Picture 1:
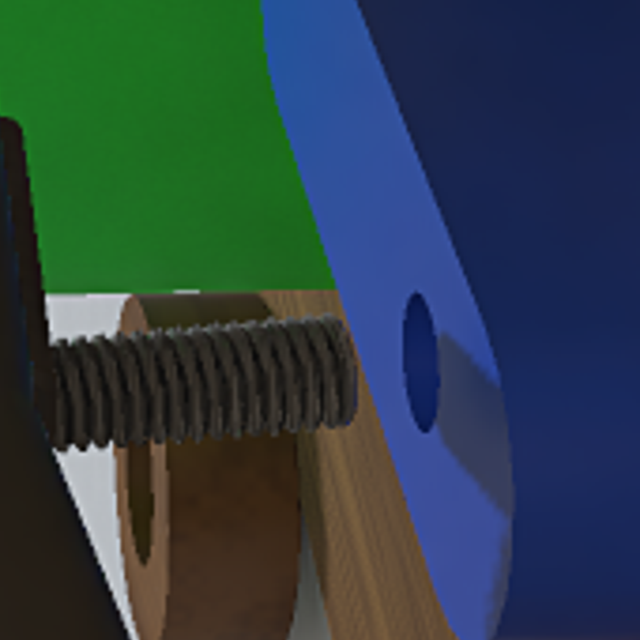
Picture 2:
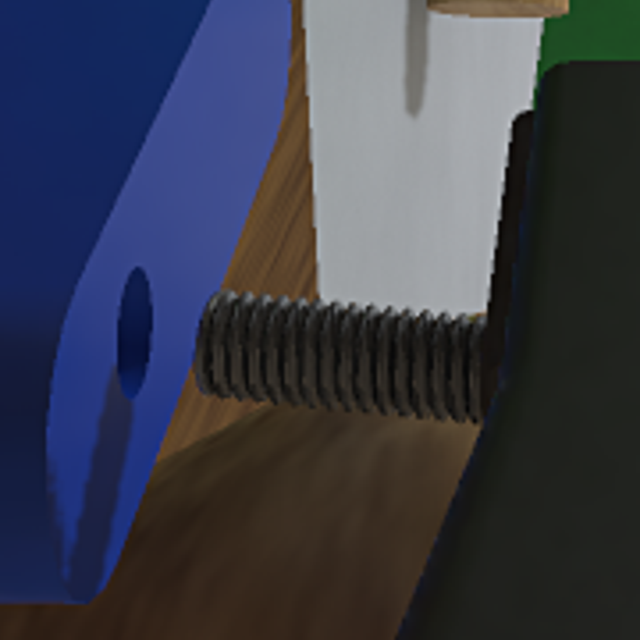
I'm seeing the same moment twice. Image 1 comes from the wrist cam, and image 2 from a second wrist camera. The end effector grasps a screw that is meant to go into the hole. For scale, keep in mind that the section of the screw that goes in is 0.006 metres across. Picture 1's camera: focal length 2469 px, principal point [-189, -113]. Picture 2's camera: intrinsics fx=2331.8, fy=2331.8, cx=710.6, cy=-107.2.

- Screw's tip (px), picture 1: [339, 370]
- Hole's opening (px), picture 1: [420, 362]
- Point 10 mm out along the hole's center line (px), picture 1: [228, 366]
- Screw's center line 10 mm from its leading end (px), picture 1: [151, 387]
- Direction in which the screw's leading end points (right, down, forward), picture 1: [0.99, -0.06, 0.13]
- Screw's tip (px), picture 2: [211, 342]
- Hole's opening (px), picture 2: [134, 333]
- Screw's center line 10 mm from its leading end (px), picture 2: [389, 360]
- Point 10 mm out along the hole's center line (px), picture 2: [316, 335]
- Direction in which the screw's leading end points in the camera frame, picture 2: [-0.99, -0.07, 0.12]
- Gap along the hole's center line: 4.3 mm
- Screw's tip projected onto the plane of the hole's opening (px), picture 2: [132, 341]
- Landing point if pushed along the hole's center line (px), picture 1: [423, 368]
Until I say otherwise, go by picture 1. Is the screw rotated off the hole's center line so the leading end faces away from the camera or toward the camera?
Away
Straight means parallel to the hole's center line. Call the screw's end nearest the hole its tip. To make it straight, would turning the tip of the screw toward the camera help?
Yes
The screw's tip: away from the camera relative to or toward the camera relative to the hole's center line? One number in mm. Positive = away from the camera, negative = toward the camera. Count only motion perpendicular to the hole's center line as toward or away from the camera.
-0.5
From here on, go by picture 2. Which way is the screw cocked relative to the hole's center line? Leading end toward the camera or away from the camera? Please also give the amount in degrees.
Away, 4.7°
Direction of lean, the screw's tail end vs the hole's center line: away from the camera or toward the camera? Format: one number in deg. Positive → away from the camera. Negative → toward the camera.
-4.7
